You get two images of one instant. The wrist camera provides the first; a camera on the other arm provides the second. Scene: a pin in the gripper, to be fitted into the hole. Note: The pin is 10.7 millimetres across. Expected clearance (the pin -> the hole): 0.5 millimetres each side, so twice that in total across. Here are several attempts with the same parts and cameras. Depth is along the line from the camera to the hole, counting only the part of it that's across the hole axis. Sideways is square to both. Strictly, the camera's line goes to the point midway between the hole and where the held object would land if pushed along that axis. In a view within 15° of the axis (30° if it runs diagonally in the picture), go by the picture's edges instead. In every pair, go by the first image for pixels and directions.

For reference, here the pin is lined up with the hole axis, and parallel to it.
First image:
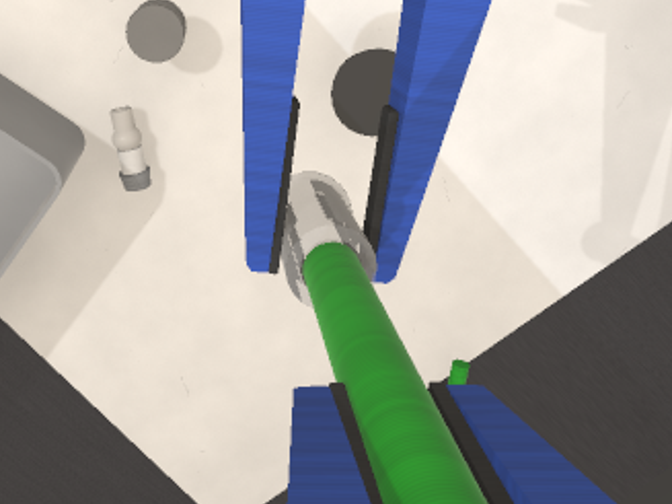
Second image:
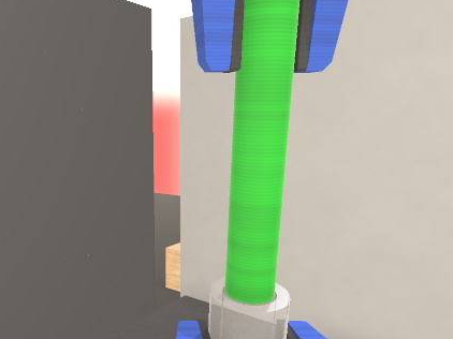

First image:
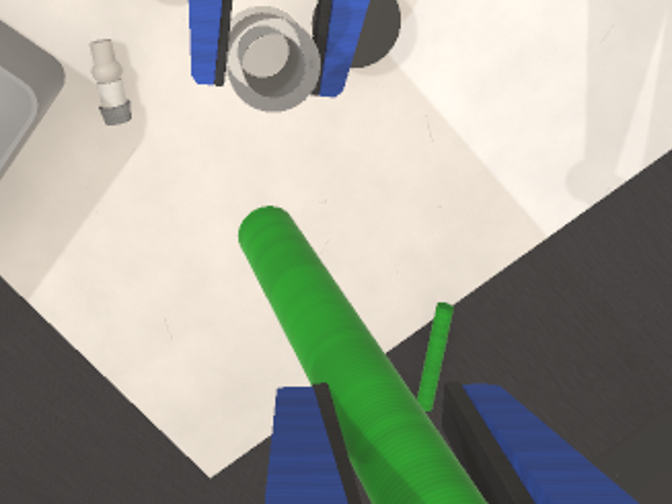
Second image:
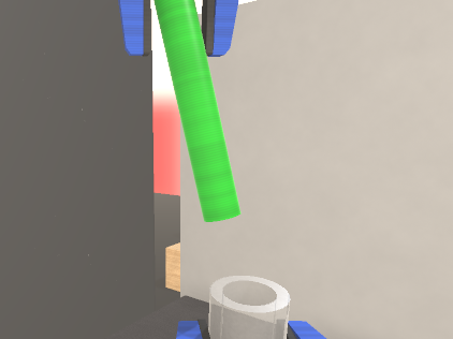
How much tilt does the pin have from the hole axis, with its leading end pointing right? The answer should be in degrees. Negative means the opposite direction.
-12
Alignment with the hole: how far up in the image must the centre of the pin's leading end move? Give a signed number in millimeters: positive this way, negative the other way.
29.1
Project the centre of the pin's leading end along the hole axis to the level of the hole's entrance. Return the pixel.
(263, 218)

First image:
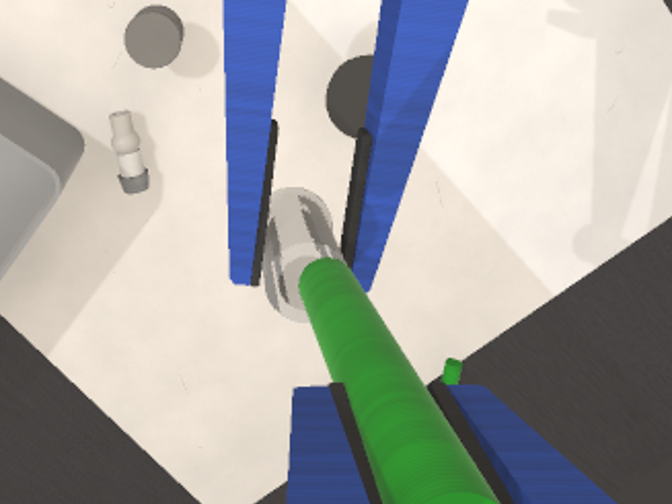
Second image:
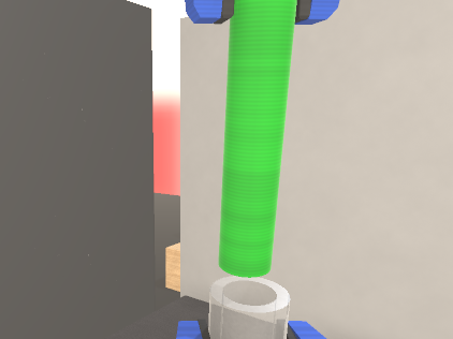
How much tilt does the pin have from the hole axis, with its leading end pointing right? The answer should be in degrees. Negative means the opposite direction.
-2
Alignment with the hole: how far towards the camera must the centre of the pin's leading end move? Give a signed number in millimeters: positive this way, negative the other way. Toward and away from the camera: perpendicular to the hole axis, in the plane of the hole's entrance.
-2.0
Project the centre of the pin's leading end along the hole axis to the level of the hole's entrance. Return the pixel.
(321, 269)

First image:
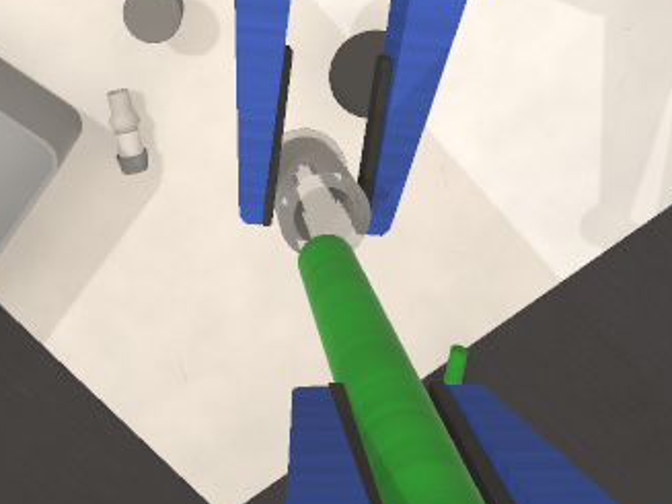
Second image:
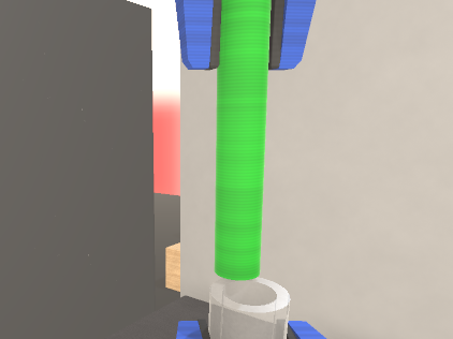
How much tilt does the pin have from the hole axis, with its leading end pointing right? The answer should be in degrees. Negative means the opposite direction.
0
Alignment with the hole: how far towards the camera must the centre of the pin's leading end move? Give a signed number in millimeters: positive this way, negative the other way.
7.6
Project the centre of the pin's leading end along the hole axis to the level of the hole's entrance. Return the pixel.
(325, 258)

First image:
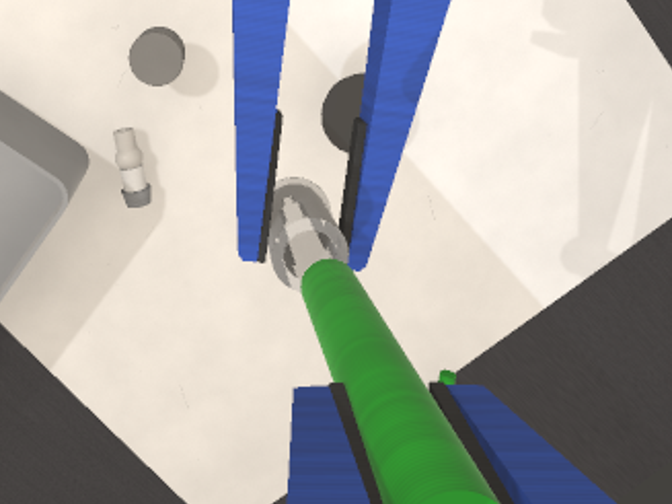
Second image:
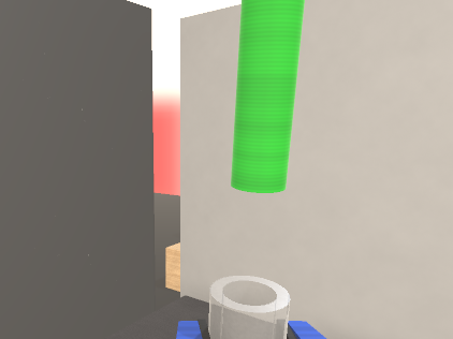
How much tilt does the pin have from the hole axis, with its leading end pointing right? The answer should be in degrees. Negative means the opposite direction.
-1
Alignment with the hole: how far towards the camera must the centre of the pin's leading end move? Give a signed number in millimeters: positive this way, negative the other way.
-1.6
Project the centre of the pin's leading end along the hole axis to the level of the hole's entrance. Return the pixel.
(312, 247)

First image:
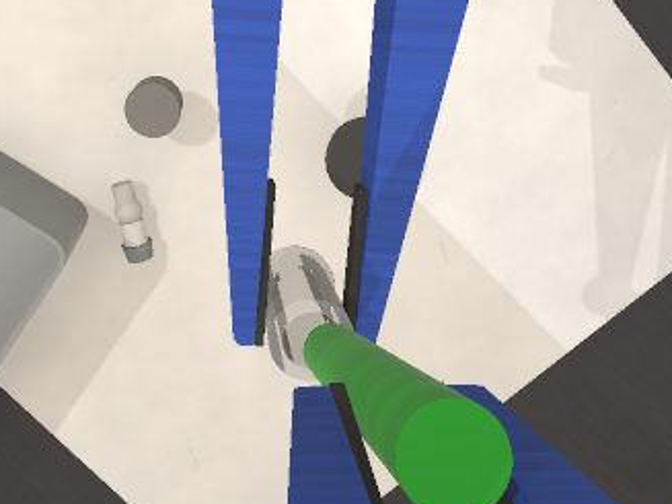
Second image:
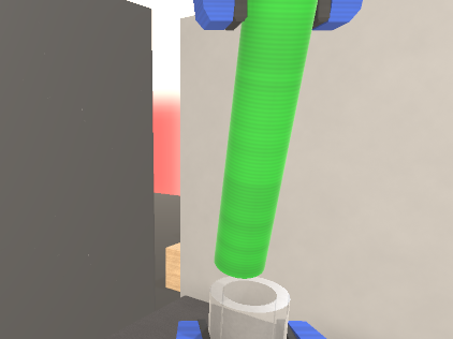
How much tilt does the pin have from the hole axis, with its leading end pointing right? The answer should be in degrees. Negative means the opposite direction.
-5
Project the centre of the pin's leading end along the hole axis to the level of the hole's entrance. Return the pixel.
(326, 336)
